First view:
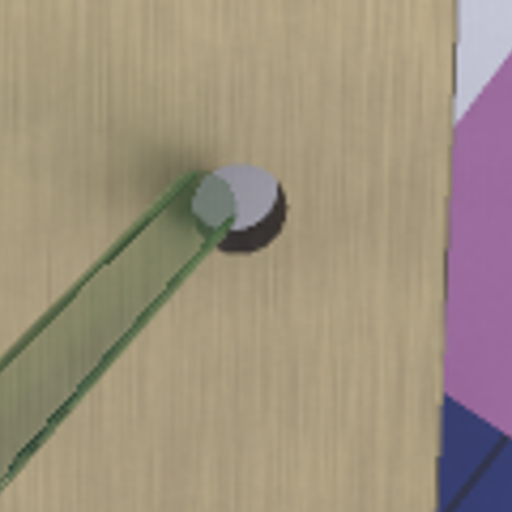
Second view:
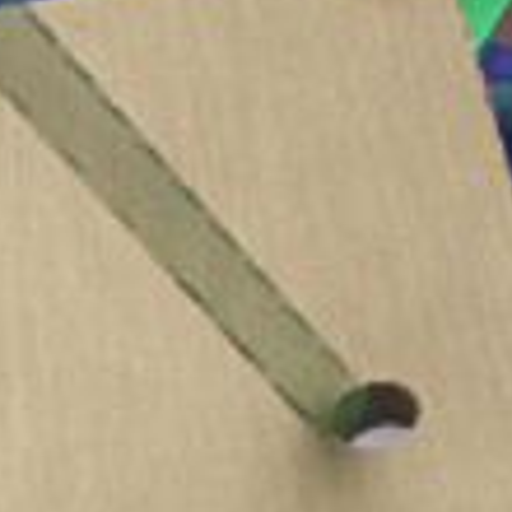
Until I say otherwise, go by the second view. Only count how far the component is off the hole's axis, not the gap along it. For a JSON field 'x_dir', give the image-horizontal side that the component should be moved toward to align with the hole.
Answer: right
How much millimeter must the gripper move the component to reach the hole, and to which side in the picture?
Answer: 2.9 mm to the right
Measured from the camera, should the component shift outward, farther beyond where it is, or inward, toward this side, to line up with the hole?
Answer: Inward
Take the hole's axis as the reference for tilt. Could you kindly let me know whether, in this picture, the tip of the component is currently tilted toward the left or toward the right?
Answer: The tip is tilted toward the right.
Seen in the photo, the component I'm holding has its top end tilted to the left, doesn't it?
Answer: Yes
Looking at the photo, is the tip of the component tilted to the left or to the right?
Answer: To the right.
